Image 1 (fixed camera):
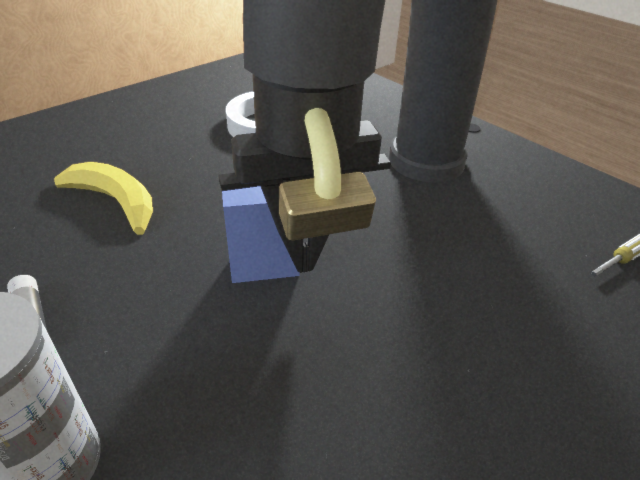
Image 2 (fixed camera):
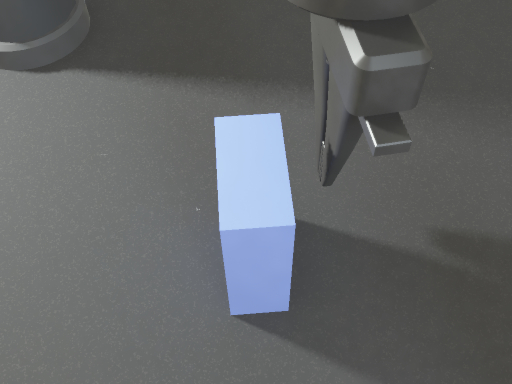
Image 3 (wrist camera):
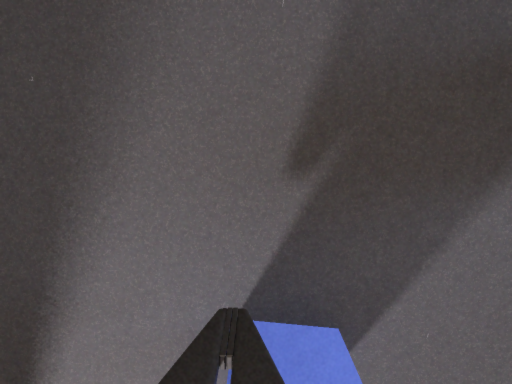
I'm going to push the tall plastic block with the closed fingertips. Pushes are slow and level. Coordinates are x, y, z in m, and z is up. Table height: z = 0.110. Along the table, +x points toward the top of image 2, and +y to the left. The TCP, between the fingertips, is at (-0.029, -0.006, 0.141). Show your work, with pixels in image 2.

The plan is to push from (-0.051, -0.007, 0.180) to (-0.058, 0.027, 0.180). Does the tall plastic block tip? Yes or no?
Center of mass: (253, 220)
Path: (337, 164) to (262, 177)
The push is 0.070 m up, and the edge of the base is 0.016 m past the center of mass.
Tipping takes table friction over about 0.2, and most tables have more.
Answer: Yes
